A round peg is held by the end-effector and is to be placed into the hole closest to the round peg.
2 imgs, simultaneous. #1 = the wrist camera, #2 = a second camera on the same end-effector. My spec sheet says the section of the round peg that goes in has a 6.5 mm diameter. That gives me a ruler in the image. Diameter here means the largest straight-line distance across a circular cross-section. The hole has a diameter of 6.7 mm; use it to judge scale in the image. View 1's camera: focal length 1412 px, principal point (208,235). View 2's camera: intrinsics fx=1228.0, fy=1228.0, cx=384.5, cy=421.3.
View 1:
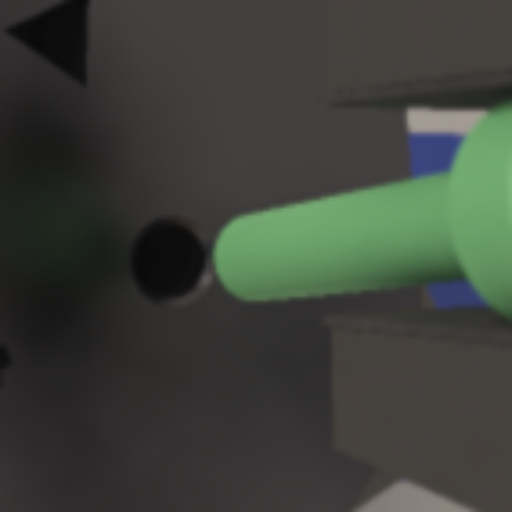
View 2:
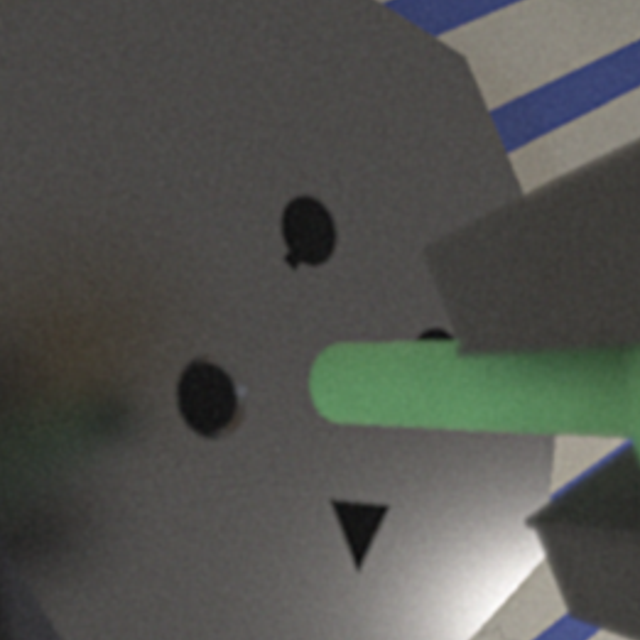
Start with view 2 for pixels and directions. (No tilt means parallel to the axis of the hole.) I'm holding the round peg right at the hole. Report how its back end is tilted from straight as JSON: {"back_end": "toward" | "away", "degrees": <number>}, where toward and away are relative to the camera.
{"back_end": "toward", "degrees": 2}
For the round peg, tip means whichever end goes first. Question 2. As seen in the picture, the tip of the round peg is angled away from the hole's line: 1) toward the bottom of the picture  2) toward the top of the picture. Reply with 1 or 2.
2
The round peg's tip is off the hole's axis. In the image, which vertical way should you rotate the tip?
Down
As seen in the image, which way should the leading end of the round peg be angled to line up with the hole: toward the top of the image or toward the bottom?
bottom
